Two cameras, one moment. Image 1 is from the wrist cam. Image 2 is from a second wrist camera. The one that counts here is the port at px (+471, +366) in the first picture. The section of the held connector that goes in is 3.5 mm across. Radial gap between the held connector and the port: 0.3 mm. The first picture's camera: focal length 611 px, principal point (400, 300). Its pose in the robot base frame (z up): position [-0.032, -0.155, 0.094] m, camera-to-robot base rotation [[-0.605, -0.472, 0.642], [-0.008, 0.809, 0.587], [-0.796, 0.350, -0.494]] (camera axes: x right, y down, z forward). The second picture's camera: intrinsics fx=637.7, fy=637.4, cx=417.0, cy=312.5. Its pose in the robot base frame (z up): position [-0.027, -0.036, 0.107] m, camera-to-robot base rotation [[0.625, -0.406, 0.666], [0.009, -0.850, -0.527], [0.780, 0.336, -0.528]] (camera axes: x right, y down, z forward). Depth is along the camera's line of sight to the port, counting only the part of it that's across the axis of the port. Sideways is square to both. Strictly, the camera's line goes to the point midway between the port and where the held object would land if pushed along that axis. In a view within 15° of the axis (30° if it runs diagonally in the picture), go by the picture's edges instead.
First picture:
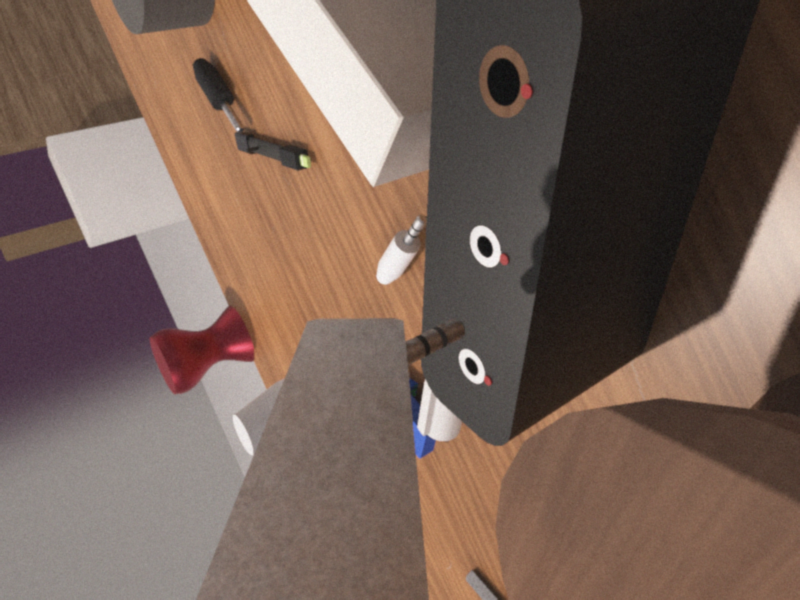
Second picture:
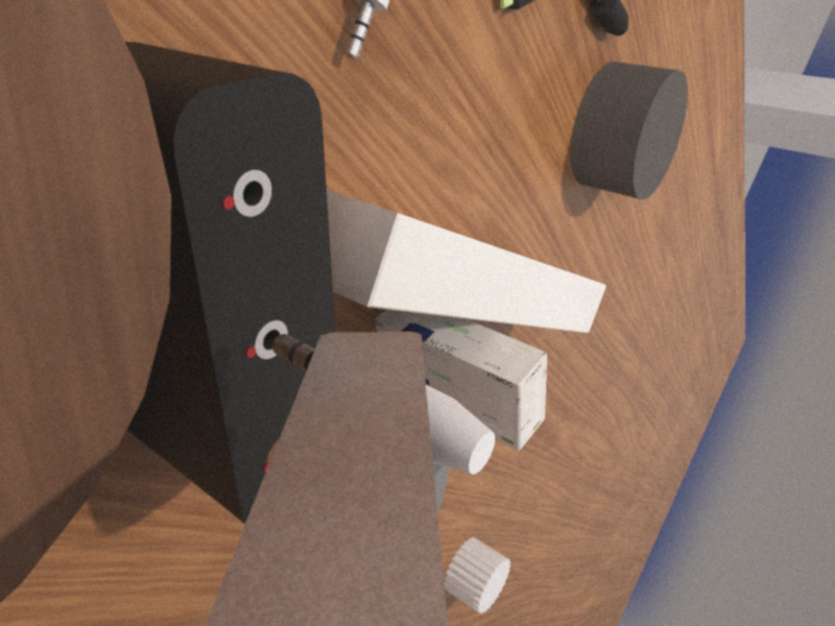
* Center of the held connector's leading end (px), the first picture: (460, 327)
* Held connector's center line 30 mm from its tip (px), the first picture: (299, 407)
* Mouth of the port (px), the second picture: (252, 193)
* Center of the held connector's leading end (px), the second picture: (278, 342)
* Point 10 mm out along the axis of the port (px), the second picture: (295, 209)
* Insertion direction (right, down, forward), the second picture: [-0.78, -0.34, 0.53]
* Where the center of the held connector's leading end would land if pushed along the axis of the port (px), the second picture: (233, 318)
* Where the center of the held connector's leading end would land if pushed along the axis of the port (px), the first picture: (508, 302)

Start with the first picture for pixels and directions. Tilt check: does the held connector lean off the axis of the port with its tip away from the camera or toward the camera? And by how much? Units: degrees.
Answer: 0°

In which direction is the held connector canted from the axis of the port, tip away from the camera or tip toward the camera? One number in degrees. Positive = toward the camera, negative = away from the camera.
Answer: 0

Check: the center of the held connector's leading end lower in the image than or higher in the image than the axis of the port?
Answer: Higher

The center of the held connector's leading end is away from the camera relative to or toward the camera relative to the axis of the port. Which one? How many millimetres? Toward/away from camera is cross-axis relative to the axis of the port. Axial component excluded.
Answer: Toward, 19.9 mm

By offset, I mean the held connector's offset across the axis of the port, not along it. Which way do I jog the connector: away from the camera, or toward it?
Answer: away

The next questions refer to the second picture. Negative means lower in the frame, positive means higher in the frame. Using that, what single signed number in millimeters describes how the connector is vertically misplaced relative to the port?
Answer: -19.8 mm

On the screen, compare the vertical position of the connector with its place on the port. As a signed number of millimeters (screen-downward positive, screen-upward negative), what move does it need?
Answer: -19.8 mm
